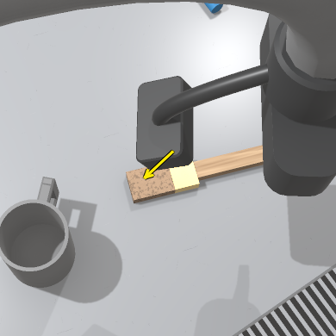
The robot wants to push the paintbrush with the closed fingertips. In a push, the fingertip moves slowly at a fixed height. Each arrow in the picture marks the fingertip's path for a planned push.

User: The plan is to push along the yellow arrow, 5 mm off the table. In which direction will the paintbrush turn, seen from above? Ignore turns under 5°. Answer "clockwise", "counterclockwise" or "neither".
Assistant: counterclockwise
